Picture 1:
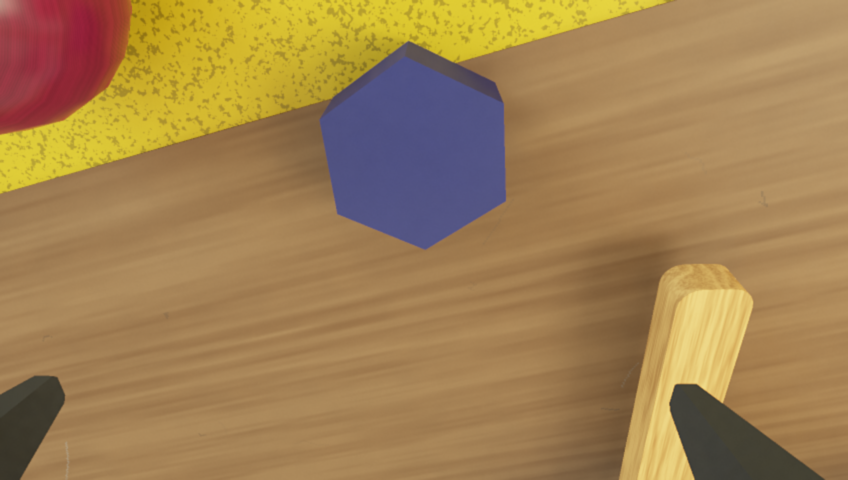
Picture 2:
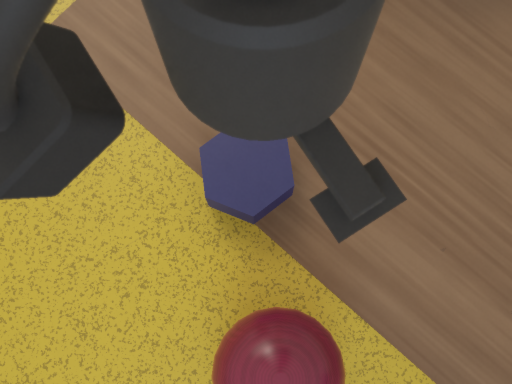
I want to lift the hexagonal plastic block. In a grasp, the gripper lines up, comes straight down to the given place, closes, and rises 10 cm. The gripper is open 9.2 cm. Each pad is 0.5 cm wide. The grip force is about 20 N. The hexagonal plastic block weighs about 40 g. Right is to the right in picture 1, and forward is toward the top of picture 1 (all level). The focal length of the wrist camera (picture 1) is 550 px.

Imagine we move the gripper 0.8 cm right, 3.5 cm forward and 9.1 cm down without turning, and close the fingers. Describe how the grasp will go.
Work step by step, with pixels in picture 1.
Open fingertips: [252, 41] and [600, 42]
Their height above the table: 1.0 cm
Way in: clear.
The fingers overlap it by 1.3 cm from their tips.
They meet a corner or a slope.
That's too steep for friction to hold.
Answer: It slips out as the fingers close.

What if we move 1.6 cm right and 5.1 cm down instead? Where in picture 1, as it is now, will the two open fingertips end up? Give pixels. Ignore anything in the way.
[260, 229] and [659, 232]
